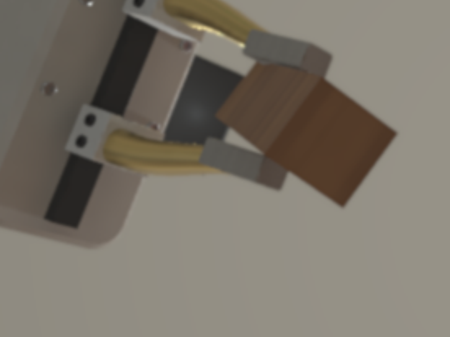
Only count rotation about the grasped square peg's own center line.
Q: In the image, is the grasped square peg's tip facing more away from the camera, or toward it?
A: toward
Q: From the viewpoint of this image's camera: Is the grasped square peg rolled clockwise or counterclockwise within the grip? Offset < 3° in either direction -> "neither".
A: clockwise
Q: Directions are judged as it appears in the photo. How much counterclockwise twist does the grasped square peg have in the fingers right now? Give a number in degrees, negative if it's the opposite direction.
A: -14.1
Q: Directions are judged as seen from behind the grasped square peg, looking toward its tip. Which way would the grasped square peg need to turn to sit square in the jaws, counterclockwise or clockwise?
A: clockwise
